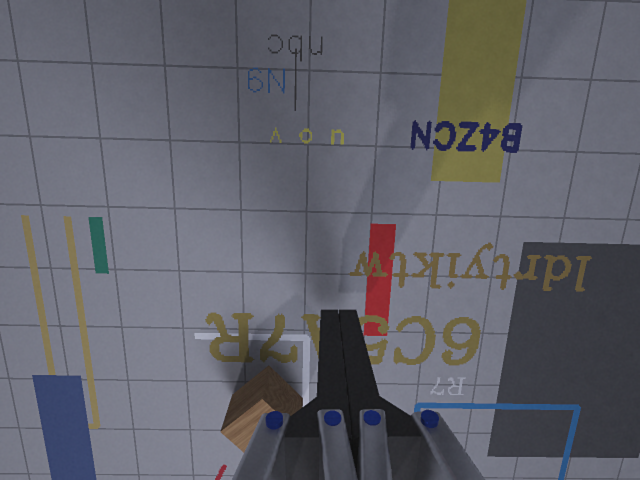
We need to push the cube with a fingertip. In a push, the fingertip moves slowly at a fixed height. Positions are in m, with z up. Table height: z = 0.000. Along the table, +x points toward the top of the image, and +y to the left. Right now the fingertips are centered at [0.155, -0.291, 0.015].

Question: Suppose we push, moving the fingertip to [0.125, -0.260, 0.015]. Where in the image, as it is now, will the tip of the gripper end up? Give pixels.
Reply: [264, 396]

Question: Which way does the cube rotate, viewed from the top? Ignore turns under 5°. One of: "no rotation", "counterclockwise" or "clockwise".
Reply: counterclockwise

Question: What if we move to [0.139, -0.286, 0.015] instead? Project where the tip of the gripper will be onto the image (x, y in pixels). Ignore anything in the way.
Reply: [326, 367]

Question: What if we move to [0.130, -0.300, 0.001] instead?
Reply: [355, 367]
